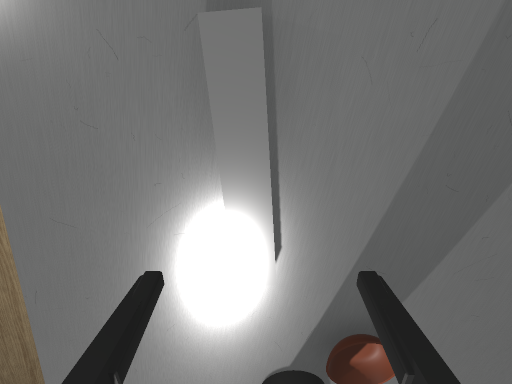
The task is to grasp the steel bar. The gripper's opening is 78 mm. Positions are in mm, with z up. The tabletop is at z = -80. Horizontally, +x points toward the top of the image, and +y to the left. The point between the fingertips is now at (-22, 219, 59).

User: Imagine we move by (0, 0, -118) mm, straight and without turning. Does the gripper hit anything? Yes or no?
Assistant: No

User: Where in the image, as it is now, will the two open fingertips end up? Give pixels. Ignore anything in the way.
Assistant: (210, 171) and (309, 170)
